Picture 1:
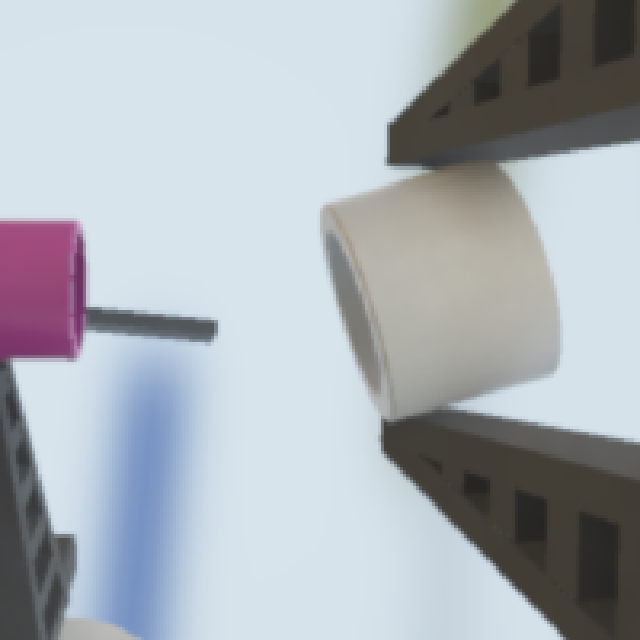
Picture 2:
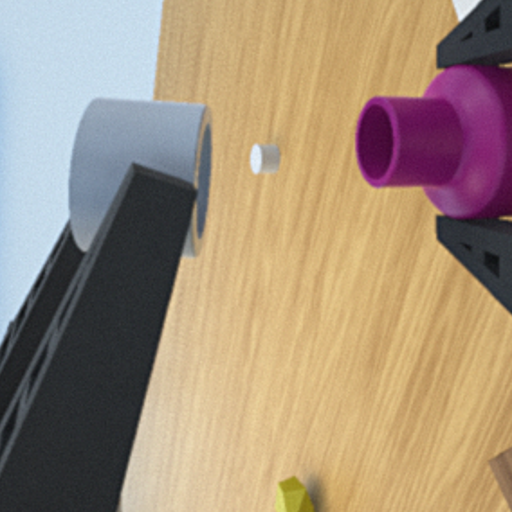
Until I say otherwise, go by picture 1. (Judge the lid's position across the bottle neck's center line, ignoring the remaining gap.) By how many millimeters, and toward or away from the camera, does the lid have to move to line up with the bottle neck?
4.7 mm away from the camera.

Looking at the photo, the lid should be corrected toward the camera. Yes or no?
No

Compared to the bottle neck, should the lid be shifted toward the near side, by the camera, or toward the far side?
Toward the far side, 4.7 mm.

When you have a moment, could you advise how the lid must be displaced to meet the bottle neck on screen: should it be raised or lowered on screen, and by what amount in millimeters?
Raised, 1.7 mm

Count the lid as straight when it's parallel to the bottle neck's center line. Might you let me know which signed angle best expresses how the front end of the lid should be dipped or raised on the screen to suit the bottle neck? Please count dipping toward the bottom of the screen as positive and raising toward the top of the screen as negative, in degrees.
-17.3°
